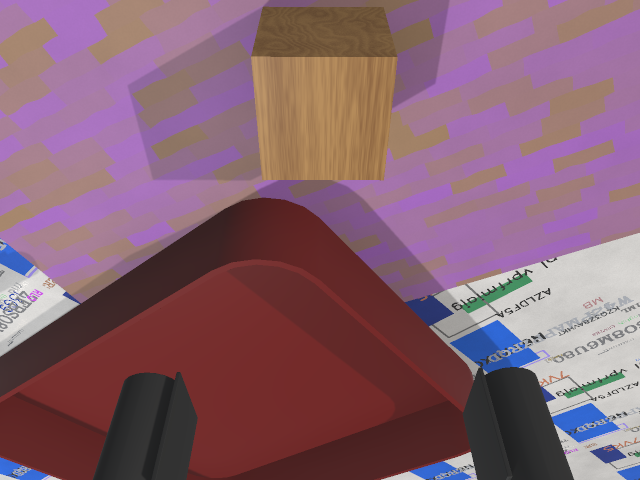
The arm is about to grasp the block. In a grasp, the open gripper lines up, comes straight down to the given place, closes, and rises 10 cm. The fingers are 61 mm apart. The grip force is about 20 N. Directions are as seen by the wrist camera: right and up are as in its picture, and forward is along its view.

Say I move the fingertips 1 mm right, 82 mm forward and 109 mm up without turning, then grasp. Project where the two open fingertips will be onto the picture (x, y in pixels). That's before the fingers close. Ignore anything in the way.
(247, 43) and (408, 39)

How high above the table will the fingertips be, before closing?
29 mm

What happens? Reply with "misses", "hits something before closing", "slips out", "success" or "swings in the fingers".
success

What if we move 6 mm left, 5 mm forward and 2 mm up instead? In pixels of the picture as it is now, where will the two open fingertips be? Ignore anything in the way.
(169, 379) and (438, 375)

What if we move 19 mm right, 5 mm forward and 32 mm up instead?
(279, 250) and (547, 245)

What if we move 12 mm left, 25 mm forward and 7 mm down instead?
(167, 391) and (395, 388)

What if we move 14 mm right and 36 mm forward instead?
(268, 357) and (479, 354)

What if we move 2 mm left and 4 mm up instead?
(180, 376) and (460, 371)

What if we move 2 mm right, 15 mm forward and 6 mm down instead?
(213, 402) and (459, 398)

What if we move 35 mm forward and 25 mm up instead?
(221, 270) and (433, 267)

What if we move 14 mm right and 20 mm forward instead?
(264, 372) and (502, 368)
